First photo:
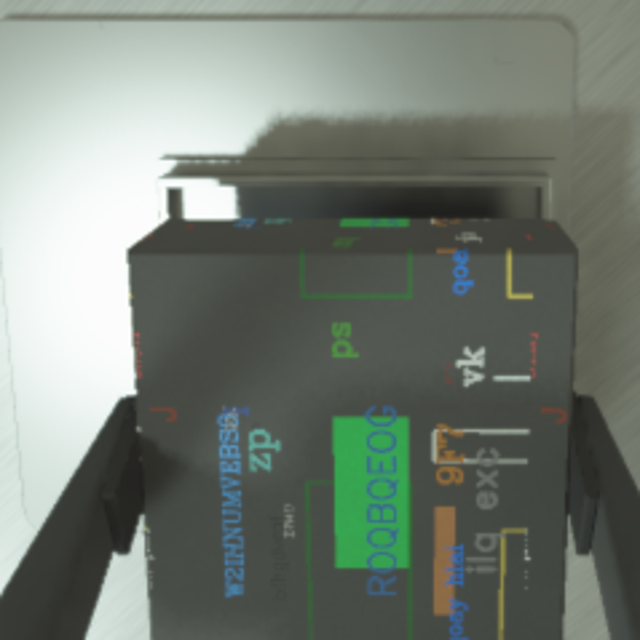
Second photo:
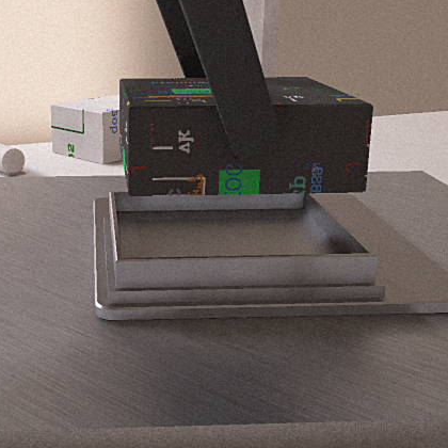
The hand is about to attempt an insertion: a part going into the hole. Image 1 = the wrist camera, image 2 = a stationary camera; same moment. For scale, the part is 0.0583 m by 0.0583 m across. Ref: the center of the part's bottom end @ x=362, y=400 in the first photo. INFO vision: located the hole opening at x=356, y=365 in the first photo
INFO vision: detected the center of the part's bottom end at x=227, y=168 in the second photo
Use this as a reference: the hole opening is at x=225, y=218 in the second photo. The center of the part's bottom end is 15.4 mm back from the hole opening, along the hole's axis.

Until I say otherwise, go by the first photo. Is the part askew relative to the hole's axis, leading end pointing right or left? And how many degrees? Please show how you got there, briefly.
Leading end at x=362, y=400
20 mm back along its center line: x=354, y=455
If it were straight, that would be at x=355, y=454
The difference has a component of 1.0 px left
At about 7.34 px/mm, that's 1.0 / 7.34 = 0.1 mm
Its back end leans asin(0.1 / 20) = 0° that way
Answer: 0°
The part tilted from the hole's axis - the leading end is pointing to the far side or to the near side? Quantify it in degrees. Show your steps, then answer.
Leading end at x=362, y=400
20 mm back along its center line: x=354, y=455
If it were straight, that would be at x=355, y=454
The difference has a component of 0.2 px to the far side
At about 6.79 px/mm, that's 0.2 / 6.79 = 0.0 mm
Its back end leans asin(0.0 / 20) = 0° that way
Answer: 0°
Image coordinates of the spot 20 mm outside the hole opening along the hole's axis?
x=349, y=409
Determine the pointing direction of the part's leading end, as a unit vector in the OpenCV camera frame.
[0.01, -0.21, 0.98]
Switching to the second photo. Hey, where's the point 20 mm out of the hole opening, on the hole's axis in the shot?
x=228, y=150
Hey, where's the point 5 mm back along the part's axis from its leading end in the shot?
x=228, y=150
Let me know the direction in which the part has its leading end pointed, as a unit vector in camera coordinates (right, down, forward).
[0.01, 0.95, 0.30]
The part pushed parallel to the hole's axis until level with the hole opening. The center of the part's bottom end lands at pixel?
x=225, y=220
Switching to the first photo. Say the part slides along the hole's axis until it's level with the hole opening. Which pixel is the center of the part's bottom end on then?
x=366, y=366
